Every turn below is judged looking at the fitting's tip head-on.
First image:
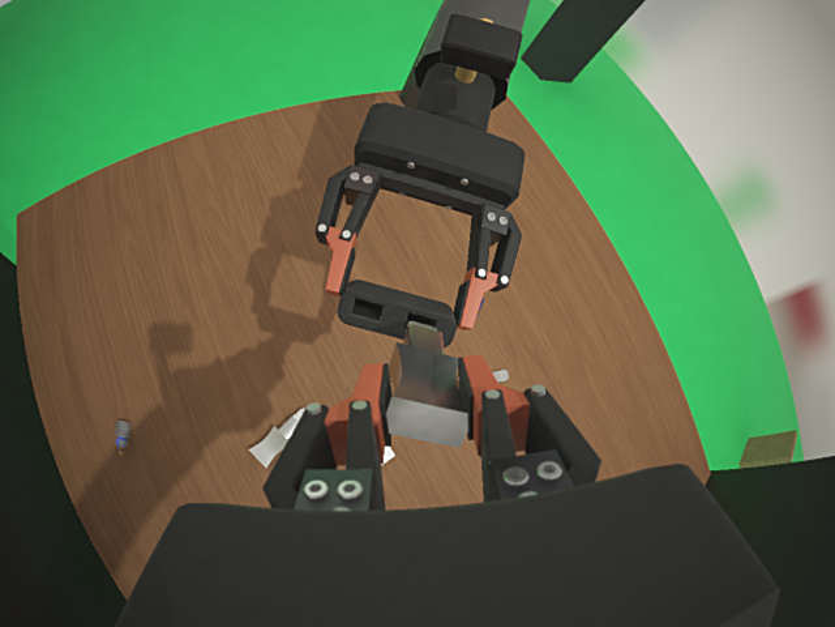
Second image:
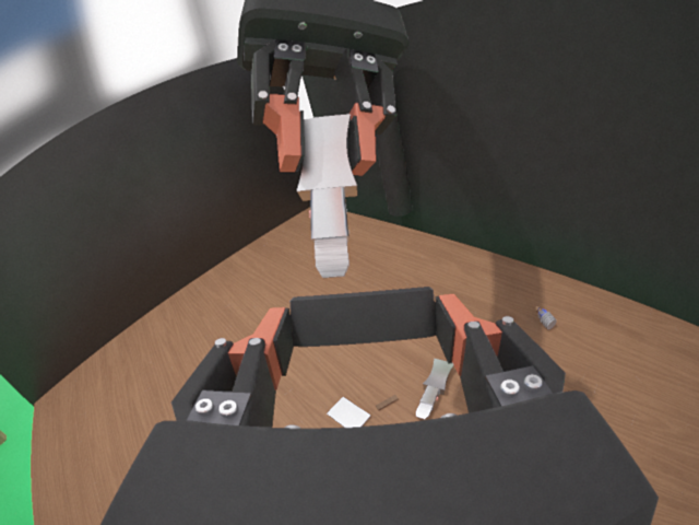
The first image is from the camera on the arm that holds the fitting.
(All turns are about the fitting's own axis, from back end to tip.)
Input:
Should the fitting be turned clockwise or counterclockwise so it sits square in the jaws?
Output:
clockwise

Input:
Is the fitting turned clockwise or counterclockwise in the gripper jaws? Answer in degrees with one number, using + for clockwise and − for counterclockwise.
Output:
-21

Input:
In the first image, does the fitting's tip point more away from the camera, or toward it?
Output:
away
